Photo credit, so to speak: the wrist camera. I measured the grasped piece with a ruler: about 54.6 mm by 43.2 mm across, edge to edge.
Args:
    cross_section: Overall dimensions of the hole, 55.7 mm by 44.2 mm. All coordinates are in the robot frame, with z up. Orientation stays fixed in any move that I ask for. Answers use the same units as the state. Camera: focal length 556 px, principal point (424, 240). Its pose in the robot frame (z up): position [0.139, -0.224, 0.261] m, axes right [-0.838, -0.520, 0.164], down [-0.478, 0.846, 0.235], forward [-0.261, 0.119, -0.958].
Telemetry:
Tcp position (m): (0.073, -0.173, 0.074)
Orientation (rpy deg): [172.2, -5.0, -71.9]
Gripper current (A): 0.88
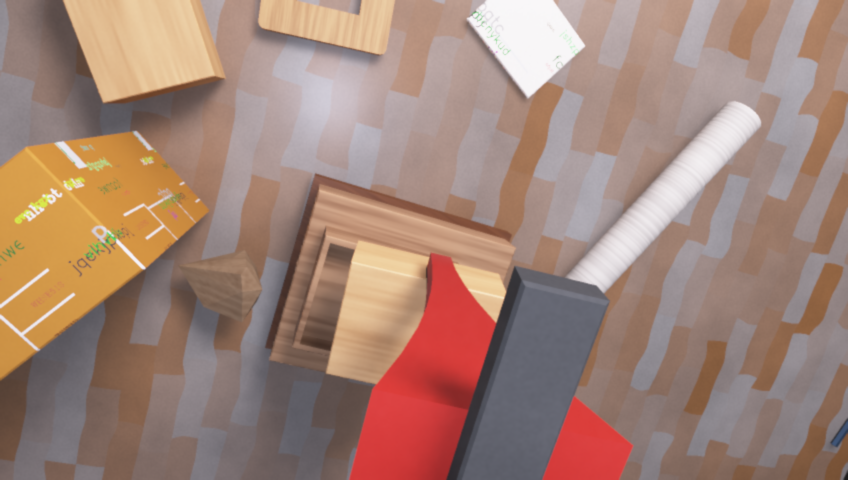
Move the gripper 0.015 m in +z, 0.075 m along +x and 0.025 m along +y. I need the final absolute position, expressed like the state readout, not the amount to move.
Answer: (0.148, -0.148, 0.089)
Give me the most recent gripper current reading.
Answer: 0.88 A
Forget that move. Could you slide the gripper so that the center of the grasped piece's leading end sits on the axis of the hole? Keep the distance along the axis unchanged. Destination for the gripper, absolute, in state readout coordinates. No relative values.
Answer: (0.080, -0.162, 0.074)
